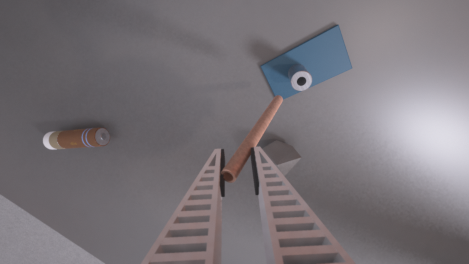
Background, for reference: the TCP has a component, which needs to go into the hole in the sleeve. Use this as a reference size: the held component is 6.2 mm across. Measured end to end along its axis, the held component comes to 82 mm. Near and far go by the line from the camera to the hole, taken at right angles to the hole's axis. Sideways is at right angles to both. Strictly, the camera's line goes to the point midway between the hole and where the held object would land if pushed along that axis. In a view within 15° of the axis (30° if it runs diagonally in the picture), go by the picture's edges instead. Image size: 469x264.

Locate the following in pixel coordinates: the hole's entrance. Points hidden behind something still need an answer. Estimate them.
(301, 81)
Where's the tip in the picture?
(278, 99)
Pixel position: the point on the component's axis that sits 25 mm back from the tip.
(268, 114)
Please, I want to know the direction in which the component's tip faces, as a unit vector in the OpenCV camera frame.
[0.40, -0.47, 0.79]
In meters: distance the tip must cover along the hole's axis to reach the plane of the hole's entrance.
Unclear at this size: probably 0.000 to 0.017 m. A closer look would settle it.
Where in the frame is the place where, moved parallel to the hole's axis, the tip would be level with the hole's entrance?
(277, 93)
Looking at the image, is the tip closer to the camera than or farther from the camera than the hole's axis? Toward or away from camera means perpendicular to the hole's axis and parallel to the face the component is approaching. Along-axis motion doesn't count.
Farther
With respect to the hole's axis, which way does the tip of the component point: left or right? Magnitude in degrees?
15° right
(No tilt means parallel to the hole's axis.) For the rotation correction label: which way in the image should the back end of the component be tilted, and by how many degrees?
Right, 15°
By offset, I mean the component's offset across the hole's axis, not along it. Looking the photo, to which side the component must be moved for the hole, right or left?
Right
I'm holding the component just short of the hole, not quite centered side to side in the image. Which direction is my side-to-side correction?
Rightward.
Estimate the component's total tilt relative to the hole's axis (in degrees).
15
